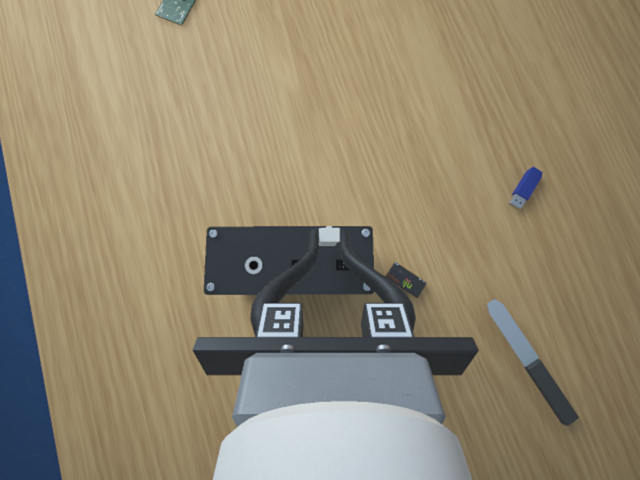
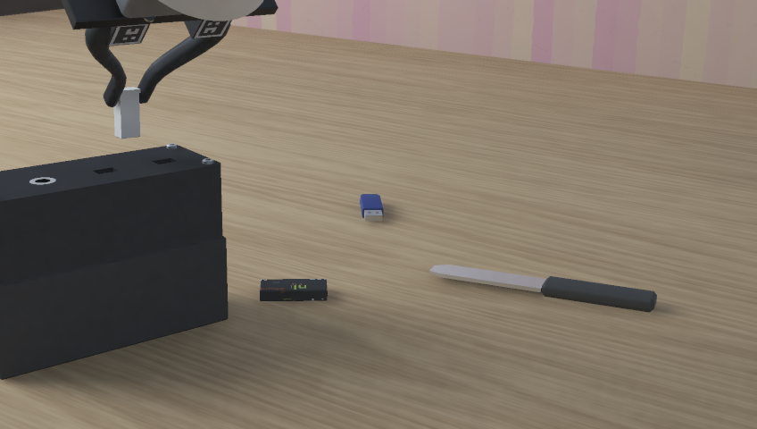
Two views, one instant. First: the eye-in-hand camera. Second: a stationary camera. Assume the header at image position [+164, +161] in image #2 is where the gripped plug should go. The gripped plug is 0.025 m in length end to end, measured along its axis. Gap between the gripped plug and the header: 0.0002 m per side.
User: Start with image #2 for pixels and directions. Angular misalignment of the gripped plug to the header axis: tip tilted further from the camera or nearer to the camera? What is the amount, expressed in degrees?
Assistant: nearer, 2°
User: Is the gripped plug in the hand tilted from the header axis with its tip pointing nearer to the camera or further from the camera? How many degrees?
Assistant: nearer, 2°
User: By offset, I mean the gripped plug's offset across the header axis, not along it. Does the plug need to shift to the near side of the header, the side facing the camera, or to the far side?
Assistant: near
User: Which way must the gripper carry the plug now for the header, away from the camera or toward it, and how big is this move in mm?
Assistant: Toward the camera, 9.1 mm.
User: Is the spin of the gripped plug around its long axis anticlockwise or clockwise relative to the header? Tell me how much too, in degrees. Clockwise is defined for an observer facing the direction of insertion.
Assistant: anticlockwise, 1°
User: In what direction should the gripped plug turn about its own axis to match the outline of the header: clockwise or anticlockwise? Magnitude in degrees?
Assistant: clockwise, 1°
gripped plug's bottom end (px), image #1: [326, 240]
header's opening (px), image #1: [343, 264]
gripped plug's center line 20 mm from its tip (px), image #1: [328, 236]
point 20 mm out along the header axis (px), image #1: [346, 263]
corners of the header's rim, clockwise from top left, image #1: [335, 259], [351, 259], [351, 270], [336, 270]
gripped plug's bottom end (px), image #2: [127, 136]
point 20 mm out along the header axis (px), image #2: [163, 122]
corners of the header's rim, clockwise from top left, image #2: [151, 161], [170, 158], [178, 161], [158, 164]
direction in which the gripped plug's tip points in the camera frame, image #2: [-0.03, 0.96, 0.28]
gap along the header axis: 11.2 mm
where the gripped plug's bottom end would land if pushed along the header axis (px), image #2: [128, 158]
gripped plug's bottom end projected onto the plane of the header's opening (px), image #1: [326, 242]
